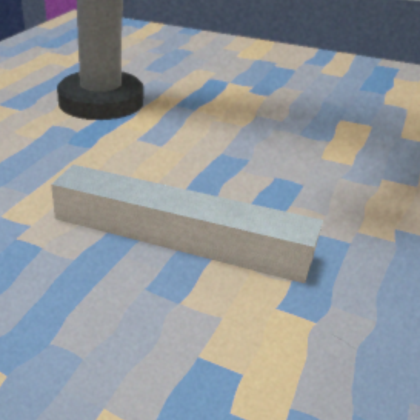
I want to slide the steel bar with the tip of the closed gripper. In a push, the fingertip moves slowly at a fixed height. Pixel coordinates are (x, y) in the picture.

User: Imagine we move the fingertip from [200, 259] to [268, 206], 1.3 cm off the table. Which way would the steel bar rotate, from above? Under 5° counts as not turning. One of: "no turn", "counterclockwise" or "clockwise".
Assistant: counterclockwise
